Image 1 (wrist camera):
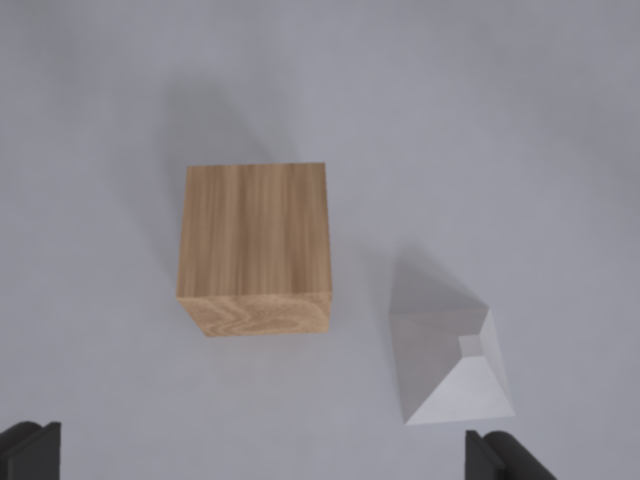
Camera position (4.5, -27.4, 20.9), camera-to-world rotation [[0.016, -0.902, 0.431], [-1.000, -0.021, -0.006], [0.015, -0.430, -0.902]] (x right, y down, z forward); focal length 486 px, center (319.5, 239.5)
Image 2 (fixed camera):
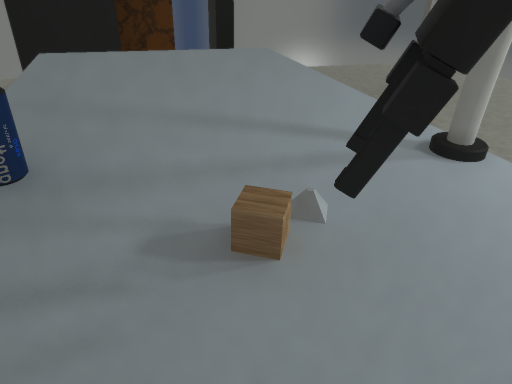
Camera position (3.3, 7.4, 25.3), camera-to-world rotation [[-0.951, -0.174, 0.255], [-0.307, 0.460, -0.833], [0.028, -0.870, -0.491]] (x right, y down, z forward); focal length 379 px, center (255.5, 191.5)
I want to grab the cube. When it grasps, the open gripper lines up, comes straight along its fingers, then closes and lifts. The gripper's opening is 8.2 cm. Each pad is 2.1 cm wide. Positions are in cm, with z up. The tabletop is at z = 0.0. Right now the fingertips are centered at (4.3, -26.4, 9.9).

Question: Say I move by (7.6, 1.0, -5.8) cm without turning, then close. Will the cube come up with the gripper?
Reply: Yes

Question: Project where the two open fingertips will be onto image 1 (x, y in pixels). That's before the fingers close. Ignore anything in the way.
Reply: (154, 250) and (371, 255)

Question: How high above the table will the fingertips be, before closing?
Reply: 4.0 cm

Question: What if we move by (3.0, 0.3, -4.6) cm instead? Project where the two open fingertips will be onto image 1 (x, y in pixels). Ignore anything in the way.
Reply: (144, 366) and (403, 371)

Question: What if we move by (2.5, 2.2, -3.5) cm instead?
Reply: (62, 376) and (343, 382)

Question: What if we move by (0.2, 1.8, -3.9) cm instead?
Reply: (62, 463) and (357, 468)

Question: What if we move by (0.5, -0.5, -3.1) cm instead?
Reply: (140, 452) and (448, 458)

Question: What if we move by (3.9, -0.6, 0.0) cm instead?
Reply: (127, 292) and (471, 299)

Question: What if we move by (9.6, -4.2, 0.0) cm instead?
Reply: (287, 107) and (570, 114)
